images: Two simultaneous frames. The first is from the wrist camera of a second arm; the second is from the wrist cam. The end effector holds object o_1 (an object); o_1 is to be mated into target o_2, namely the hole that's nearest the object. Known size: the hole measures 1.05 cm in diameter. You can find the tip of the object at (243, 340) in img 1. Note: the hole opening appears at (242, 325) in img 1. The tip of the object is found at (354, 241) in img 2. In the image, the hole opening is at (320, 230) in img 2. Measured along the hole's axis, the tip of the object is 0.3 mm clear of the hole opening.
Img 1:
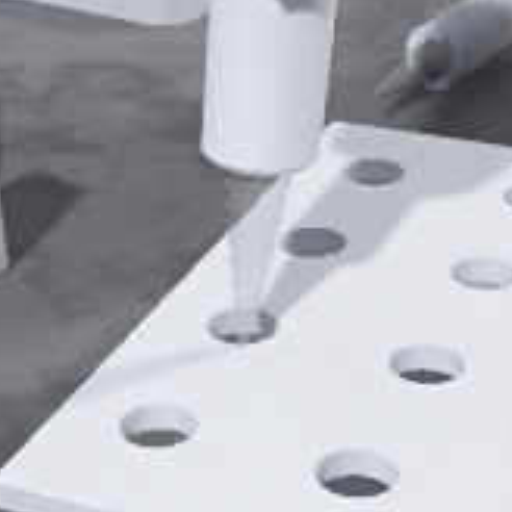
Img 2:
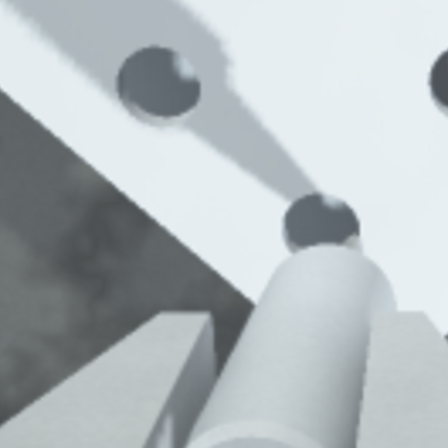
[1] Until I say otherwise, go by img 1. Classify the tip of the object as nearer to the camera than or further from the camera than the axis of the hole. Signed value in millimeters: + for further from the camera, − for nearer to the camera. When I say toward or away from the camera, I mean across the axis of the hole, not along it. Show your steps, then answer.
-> Img 1: tip at (243, 340), hole at (242, 325)
Img 2: tip at (354, 241), hole at (320, 230)
Let g be the gap along the axis, d the offset away from img 1's camera, and s the offset to the right in img 1
s ≈ 0.1 mm
In img 1 it looks -2.1 mm out along the axis: 0.87 g + 0.5 d = -2.1
In img 2 it looks 4.6 mm across the axis (right is positive): -0.99 d + 0.17 s = 4.6
Solving: g = 0.2 mm, d = -4.6 mm
Final answer: -4.6

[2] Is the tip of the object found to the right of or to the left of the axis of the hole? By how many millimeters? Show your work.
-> Tip at (243, 340), hole at (242, 325)
Gap along the axis ≈ 0.3 mm
Pushed straight in, it lands at (243, 342)
Its miss has a component of 1.0 px to the right
Scale that way ≈ 6.94 px/mm
Offset = 1.0 / 6.94 = 0.1 mm
Final answer: Right, 0.1 mm

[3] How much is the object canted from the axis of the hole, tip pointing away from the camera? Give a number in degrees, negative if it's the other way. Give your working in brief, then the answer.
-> Tip at (243, 340)
30 mm back along its center line: (262, 127)
If it were straight, that would be at (242, 135)
The difference has a component of 8.8 px further from the camera
At about 3.15 px/mm, that's 8.8 / 3.15 = 2.8 mm
Its tail end leans asin(2.8 / 30) = 5° that way, so its tip points nearer to the camera
Final answer: -5

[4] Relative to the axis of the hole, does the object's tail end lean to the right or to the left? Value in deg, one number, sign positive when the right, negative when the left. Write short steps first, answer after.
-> Tip at (243, 340)
30 mm back along its center line: (262, 127)
If it were straight, that would be at (242, 135)
The difference has a component of 20.1 px to the right
At about 7.75 px/mm, that's 20.1 / 7.75 = 2.6 mm
Its tail end leans asin(2.6 / 30) = 5° that way, so its tip points to the left
Final answer: 5
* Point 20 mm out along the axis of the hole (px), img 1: (241, 195)
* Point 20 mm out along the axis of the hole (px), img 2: (309, 295)
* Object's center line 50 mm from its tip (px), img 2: (302, 386)
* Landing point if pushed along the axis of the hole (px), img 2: (354, 241)

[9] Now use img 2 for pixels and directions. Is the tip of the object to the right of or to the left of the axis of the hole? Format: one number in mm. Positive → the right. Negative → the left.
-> 4.6

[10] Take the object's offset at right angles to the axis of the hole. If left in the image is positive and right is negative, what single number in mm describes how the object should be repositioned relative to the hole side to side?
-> +4.6 mm
